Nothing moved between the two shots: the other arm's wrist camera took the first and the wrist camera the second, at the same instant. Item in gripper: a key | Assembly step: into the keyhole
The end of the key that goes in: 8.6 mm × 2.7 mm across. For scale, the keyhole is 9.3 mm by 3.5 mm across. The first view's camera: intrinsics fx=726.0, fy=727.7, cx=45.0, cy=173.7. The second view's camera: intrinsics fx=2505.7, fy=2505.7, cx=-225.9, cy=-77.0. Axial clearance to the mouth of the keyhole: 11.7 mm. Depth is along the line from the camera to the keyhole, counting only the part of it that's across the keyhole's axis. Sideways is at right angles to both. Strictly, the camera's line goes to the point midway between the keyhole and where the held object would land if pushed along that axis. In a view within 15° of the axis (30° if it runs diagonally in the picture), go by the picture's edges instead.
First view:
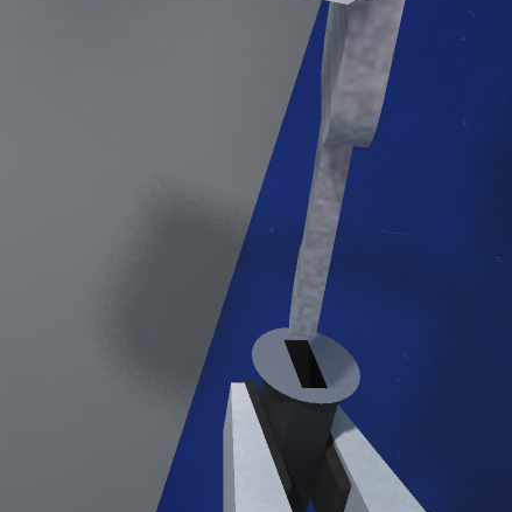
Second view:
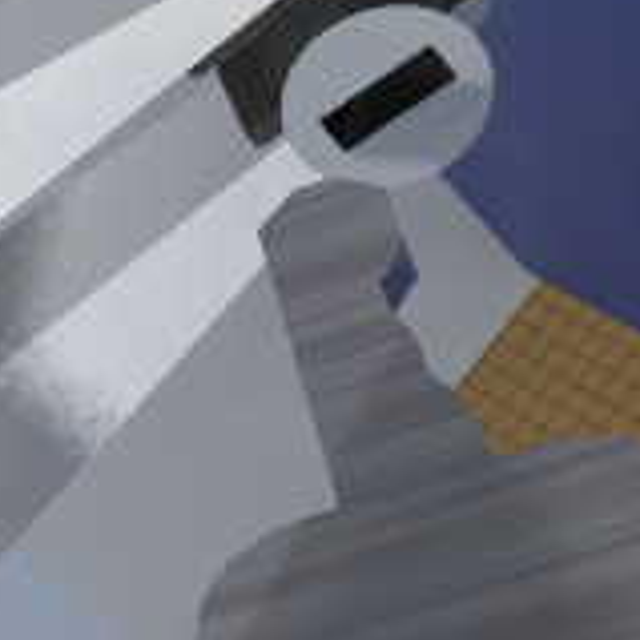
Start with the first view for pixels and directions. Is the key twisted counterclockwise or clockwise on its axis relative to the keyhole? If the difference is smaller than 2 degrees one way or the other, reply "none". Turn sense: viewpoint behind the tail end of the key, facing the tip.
Clockwise

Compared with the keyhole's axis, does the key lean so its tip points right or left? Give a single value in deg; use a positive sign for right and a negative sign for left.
2

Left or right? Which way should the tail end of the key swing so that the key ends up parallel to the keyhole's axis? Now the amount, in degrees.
2 degrees right

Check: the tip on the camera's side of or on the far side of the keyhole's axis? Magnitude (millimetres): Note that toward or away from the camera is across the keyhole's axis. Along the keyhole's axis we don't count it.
7.1 mm to the camera's side

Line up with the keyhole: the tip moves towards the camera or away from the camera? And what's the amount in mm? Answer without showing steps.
7.1 mm away

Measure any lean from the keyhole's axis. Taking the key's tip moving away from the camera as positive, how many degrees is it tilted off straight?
2°

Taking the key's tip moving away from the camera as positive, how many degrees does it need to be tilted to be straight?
-2°
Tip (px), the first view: [300, 328]
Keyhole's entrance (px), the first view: [304, 363]
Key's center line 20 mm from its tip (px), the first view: [324, 195]
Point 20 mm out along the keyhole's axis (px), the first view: [333, 247]
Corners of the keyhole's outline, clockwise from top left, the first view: [283, 340], [307, 340], [328, 388], [302, 388]
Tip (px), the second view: [319, 199]
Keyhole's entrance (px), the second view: [387, 98]
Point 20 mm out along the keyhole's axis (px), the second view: [469, 268]
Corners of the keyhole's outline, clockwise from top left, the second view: [316, 120], [430, 43], [458, 76], [345, 152]
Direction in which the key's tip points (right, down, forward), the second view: [0.01, -0.43, 0.90]
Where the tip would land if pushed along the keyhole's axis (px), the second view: [280, 105]
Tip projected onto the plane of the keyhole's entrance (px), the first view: [284, 394]

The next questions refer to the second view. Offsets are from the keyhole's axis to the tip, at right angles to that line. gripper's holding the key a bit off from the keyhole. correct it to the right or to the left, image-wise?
to the right

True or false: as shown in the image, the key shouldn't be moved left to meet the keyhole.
True
